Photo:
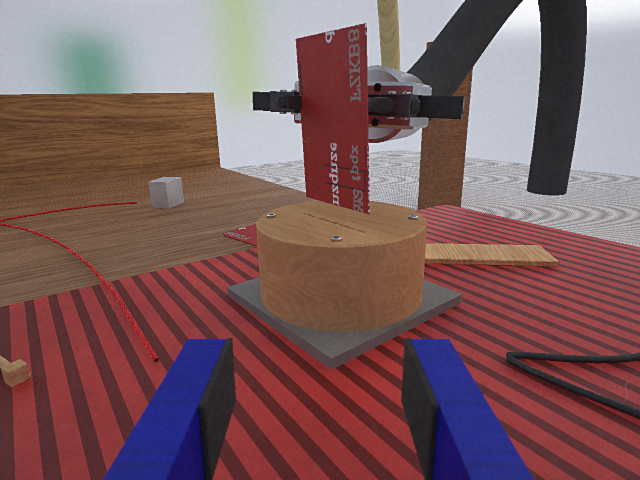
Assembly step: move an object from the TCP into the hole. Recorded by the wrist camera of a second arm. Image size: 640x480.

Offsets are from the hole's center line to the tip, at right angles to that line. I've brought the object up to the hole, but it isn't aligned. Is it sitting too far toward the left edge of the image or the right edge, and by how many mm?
The right edge, 2 mm

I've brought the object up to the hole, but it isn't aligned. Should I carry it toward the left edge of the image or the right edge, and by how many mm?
The left edge, 2 mm

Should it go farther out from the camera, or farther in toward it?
Farther out from the camera, 9 mm.

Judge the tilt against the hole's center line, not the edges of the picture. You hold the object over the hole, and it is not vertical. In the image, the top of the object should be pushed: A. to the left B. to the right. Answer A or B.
B
